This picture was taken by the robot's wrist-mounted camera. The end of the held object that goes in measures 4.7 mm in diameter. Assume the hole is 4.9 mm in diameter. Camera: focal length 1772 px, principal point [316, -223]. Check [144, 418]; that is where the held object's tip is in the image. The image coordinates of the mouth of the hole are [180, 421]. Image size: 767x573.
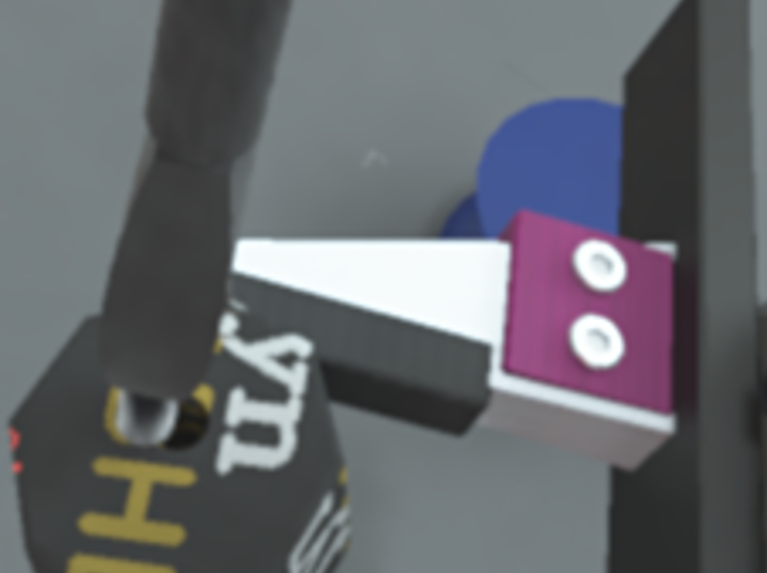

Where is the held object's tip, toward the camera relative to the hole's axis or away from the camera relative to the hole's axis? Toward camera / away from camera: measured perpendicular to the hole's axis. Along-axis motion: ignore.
away

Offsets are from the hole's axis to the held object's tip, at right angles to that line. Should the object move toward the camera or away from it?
toward

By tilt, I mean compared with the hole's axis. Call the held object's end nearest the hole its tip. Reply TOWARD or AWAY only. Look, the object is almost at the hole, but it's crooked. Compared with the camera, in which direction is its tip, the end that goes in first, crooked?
AWAY

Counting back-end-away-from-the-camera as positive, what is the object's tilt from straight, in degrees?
-3 degrees

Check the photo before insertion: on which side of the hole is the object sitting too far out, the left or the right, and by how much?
The left, 2.7 mm

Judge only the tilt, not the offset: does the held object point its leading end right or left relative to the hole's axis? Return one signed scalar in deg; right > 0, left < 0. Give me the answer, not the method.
-10

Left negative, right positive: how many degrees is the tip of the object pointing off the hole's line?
-10°

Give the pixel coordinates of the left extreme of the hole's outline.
[150, 429]

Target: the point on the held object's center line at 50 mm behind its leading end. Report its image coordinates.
[214, 60]

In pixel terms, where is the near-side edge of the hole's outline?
[186, 449]

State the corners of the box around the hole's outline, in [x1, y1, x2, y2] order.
[150, 393, 209, 450]

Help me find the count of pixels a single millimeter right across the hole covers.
12.4

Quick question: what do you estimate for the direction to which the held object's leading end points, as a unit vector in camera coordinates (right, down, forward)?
[-0.15, 0.70, 0.70]

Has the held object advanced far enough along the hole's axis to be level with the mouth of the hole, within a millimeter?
yes

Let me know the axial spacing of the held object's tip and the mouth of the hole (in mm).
0.6 mm

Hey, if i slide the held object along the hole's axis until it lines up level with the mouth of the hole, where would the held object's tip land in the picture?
[145, 421]
